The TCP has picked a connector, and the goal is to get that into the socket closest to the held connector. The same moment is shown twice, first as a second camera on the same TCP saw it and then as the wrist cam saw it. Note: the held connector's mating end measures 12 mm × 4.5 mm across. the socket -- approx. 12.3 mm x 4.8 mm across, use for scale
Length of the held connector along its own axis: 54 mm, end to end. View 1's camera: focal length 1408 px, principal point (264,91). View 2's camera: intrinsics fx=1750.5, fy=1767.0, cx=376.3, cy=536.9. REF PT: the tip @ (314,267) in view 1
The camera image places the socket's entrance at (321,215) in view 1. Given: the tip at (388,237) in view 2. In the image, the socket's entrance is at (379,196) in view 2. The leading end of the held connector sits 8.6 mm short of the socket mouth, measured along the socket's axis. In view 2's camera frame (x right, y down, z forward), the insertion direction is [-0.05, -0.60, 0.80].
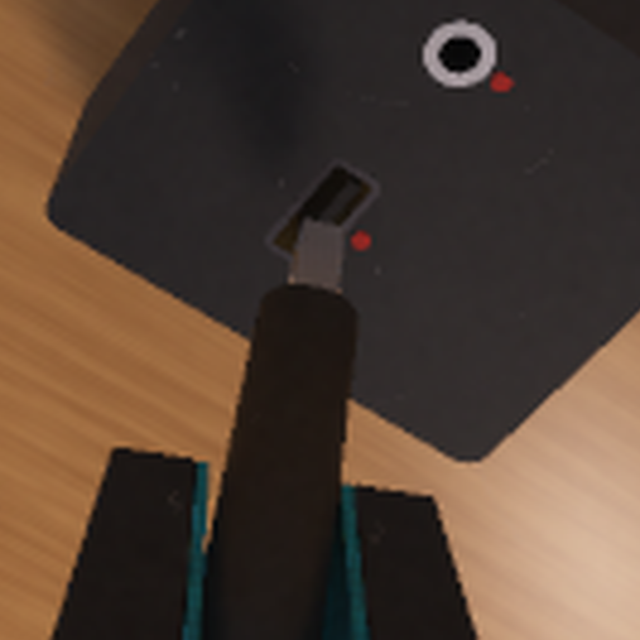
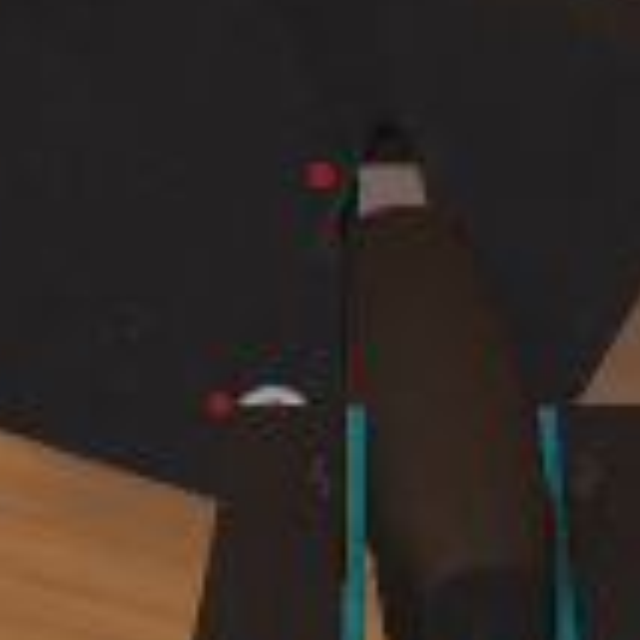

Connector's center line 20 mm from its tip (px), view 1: (290,406)
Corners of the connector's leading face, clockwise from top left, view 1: (303,216), (347,226), (324,316), (281,306)
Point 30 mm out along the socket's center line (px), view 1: (307,404)
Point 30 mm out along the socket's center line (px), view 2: (399,391)
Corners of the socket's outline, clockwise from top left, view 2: (382,120), (436,142), (376,267), (324,248)
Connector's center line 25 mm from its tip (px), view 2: (424,392)
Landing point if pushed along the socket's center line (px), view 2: (382,187)
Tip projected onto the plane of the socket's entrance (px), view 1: (317,220)
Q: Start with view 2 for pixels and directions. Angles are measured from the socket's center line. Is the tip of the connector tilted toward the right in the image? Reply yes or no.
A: no
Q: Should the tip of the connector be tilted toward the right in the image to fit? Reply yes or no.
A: yes
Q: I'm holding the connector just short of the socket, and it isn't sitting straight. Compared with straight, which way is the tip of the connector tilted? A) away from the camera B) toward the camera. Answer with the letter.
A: A
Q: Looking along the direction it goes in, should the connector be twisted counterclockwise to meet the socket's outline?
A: No.
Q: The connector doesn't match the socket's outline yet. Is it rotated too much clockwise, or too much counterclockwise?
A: It's rotated too much counterclockwise.
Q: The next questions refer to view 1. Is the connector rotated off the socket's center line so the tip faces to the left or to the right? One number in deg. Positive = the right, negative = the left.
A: 3
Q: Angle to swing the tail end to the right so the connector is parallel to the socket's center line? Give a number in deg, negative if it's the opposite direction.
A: 3
